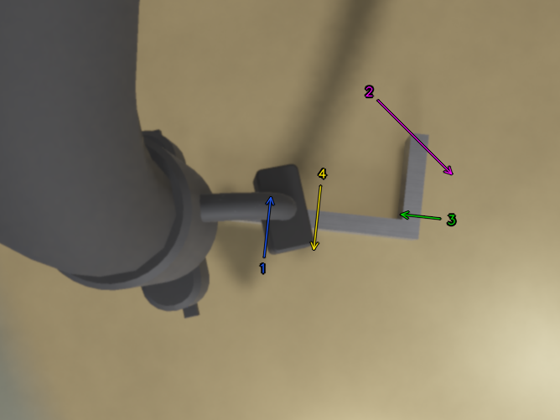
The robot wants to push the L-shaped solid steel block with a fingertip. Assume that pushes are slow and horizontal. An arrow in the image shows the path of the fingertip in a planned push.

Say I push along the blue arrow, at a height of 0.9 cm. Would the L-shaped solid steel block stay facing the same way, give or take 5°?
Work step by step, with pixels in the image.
The push goes from (264, 257) to (270, 197).
In the image, it goes mostly up.
The center of mass is at (345, 208).
The push's line passes left of the center of mass.
Pushing up, left of the center of mass, turns it clockwise.
Answer: No.
